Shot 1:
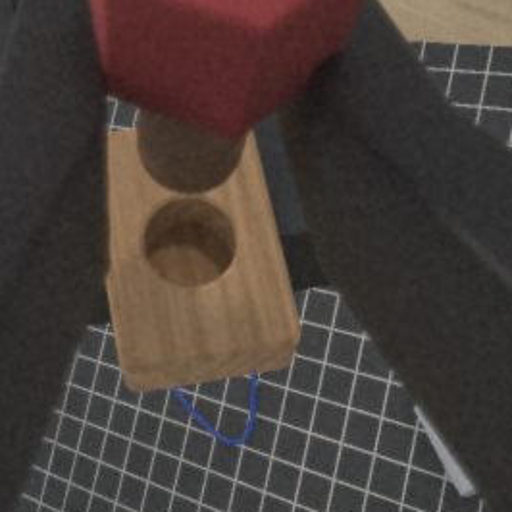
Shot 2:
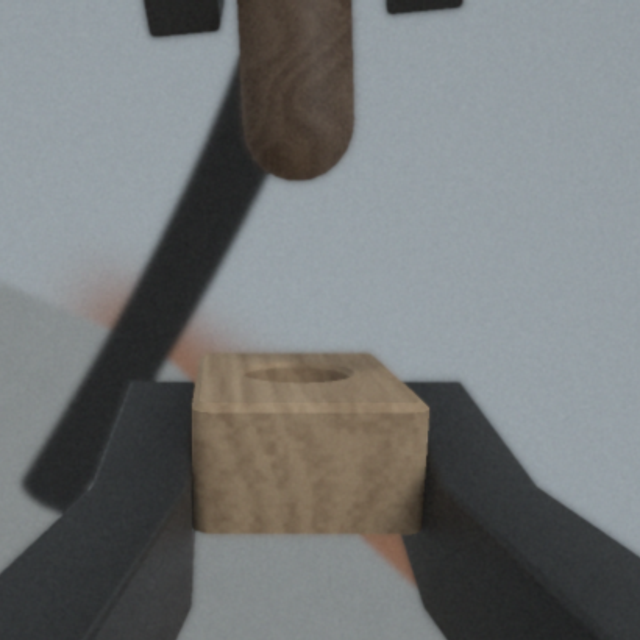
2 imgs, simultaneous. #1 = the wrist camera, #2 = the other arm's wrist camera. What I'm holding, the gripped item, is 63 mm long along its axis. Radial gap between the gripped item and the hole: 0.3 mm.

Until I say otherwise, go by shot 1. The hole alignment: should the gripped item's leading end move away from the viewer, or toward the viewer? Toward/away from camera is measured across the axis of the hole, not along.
Toward
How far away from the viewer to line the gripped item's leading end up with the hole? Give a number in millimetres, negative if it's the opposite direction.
-3
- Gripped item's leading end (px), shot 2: (300, 181)
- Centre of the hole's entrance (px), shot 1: (189, 240)
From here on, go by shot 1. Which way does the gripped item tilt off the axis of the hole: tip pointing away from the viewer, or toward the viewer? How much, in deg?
1° away
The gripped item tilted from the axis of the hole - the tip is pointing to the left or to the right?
Left
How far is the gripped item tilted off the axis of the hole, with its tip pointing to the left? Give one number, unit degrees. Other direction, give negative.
4
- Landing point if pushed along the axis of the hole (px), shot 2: (296, 376)
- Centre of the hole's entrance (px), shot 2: (296, 371)
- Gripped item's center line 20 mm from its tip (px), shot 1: (196, 99)
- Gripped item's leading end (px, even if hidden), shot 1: (186, 160)
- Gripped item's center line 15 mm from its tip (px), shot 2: (296, 55)
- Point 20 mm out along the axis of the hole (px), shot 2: (300, 223)
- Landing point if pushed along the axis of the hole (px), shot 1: (187, 221)
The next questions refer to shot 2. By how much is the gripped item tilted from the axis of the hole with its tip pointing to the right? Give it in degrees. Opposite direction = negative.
4
